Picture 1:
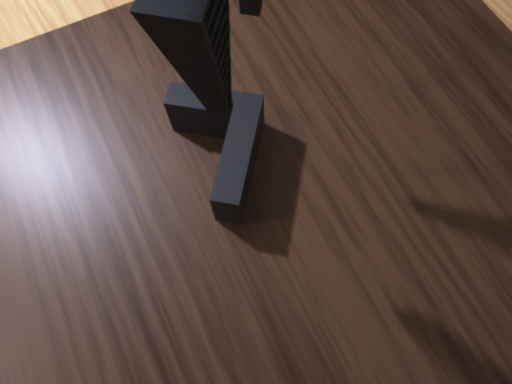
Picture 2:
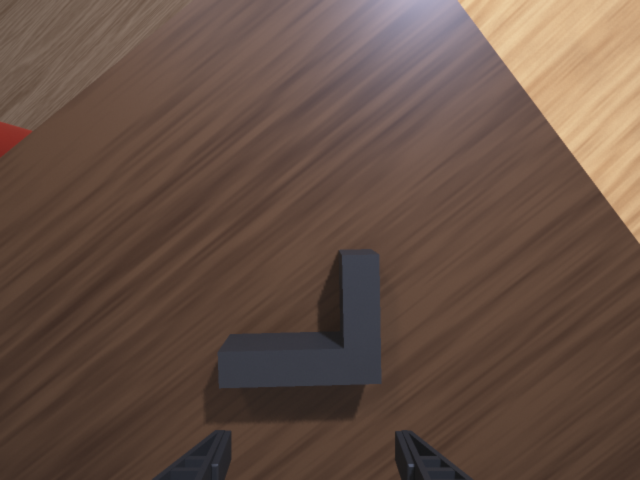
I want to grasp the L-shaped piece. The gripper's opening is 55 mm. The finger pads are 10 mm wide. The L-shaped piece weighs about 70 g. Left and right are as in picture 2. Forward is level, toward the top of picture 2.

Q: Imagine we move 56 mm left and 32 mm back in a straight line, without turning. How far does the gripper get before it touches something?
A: All the way
